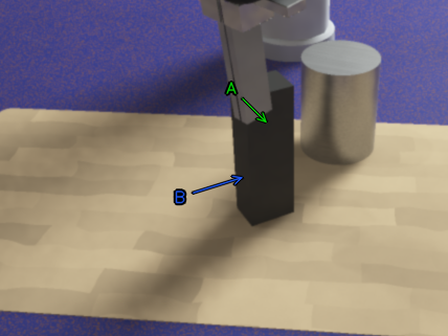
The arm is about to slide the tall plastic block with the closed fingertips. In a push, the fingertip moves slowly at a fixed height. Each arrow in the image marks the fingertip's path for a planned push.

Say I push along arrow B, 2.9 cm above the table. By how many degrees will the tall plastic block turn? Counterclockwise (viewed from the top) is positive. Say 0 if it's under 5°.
-12
